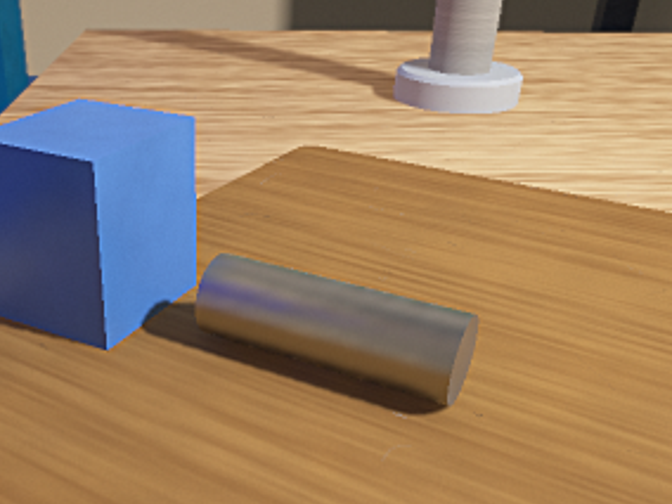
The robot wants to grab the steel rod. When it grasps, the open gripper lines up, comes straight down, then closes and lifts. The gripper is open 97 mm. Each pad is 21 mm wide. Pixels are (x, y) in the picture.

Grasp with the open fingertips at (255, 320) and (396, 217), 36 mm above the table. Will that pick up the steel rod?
No
